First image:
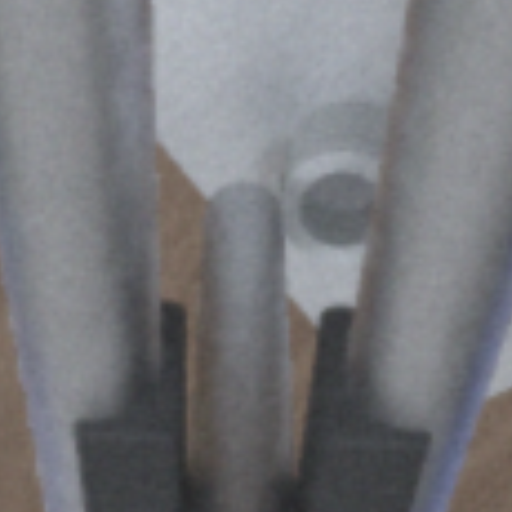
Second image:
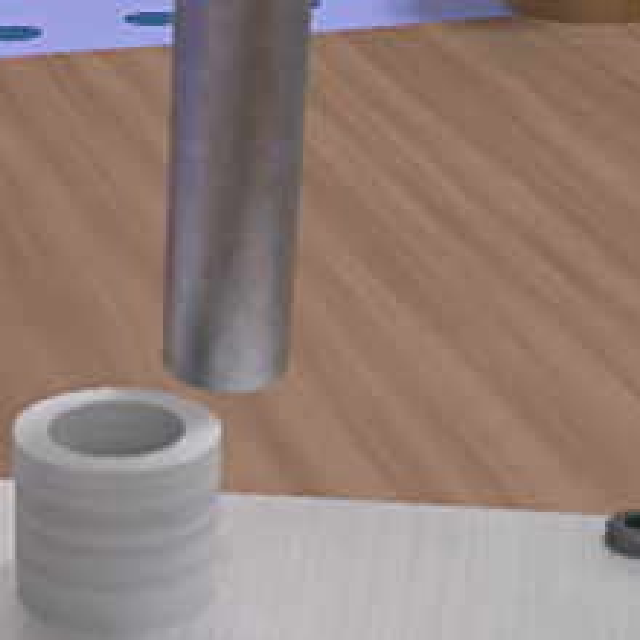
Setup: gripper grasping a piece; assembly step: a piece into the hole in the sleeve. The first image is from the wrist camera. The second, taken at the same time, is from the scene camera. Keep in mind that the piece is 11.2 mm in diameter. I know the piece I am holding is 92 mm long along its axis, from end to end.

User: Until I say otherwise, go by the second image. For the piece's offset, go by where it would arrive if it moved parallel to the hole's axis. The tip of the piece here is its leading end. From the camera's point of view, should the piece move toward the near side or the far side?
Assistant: Toward the near side.
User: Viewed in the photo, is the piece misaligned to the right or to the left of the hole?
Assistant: Right
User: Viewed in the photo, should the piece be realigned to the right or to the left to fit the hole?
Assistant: Left
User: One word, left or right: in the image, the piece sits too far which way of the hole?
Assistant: right
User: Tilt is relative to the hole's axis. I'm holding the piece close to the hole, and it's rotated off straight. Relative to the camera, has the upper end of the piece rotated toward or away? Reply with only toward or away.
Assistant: toward
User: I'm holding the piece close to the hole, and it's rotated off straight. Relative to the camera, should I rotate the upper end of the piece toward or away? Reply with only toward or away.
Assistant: away
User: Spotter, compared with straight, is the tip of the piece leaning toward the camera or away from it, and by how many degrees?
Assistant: Away from the camera, 9°
